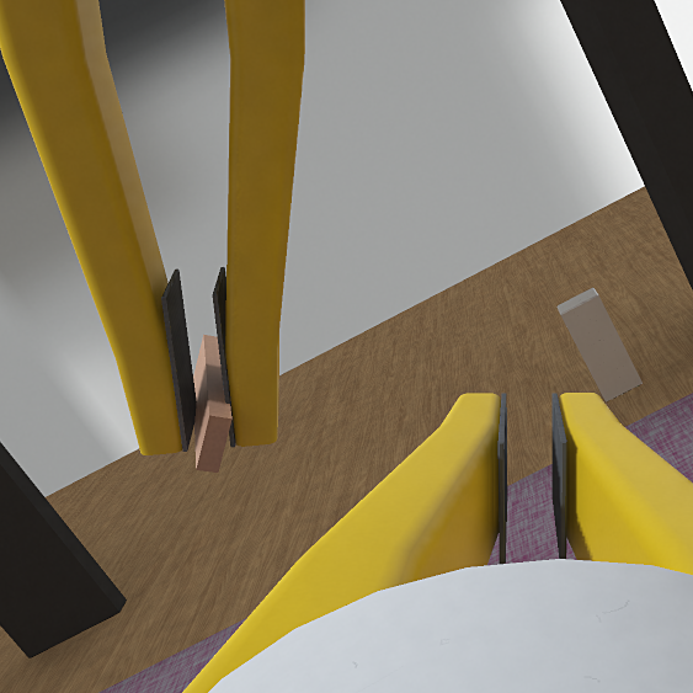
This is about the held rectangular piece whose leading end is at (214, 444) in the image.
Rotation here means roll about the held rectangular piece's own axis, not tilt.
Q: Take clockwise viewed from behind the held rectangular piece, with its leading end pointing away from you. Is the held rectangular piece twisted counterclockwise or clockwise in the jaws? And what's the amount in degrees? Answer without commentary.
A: counterclockwise, 18 degrees
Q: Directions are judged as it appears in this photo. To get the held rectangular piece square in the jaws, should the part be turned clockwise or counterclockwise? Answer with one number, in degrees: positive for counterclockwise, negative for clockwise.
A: 18
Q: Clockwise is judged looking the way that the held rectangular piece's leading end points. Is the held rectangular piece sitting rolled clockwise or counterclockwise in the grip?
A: counterclockwise
